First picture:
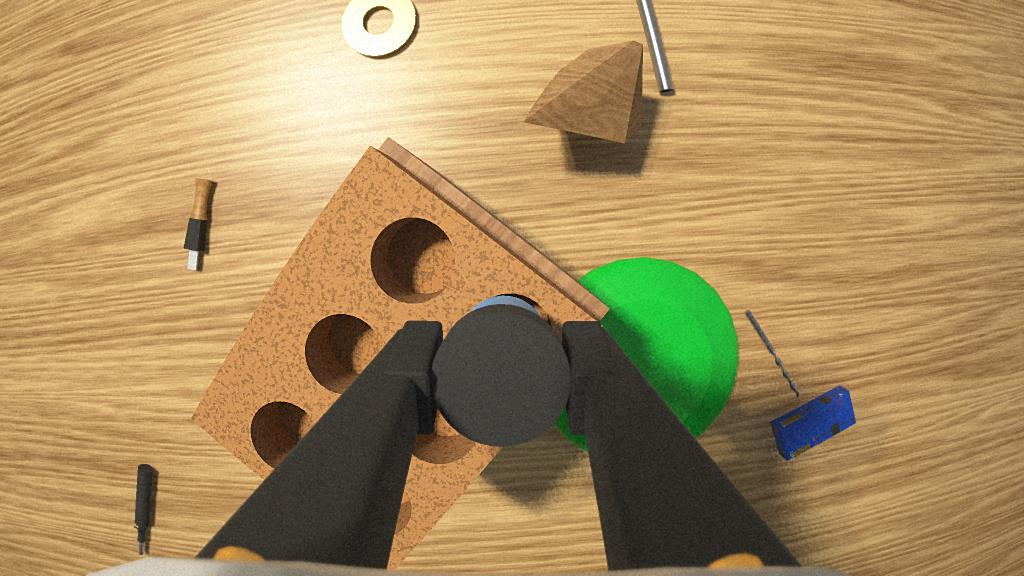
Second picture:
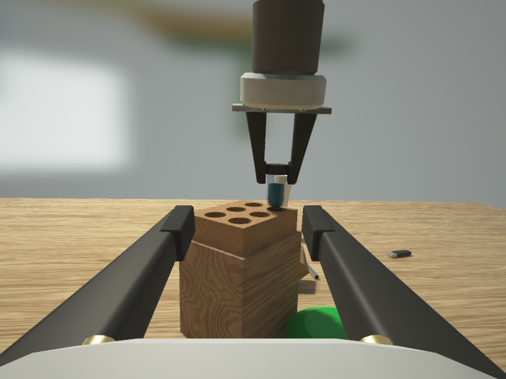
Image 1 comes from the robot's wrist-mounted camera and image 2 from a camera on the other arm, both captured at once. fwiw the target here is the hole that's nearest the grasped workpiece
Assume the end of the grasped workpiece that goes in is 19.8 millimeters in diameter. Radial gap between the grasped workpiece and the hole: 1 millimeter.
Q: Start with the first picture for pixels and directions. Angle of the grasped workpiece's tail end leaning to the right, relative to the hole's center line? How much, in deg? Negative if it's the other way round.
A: 0.0
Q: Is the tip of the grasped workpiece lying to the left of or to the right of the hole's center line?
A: Left
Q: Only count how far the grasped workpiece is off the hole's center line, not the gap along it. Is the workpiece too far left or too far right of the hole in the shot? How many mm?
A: Left, 1.4 mm
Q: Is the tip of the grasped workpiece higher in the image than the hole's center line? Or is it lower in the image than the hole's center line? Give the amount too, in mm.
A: 1.6 mm higher
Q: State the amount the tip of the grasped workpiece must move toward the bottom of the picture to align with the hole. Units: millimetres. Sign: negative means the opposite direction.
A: 1.6
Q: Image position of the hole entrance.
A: (509, 336)
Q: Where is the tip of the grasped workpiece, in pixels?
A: (504, 329)
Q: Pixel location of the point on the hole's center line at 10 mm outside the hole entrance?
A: (509, 344)
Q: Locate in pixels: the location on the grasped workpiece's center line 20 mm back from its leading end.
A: (503, 346)
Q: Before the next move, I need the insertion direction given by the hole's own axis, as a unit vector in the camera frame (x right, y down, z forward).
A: [0.00, -0.11, 0.99]
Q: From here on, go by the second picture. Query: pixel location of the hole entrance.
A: (276, 209)
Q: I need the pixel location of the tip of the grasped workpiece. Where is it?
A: (275, 208)
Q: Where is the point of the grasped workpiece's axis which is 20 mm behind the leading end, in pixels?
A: (276, 190)
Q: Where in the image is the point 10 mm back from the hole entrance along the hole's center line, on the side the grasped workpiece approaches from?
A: (277, 200)
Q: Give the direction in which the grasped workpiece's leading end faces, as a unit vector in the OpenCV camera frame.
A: [-0.03, 0.99, 0.16]
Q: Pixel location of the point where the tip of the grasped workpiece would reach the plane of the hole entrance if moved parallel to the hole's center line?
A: (275, 208)
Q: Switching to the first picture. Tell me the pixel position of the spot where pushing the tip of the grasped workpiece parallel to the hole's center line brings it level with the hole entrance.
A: (504, 329)
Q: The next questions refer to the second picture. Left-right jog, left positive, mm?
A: -1.5 mm
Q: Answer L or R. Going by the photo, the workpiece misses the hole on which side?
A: L
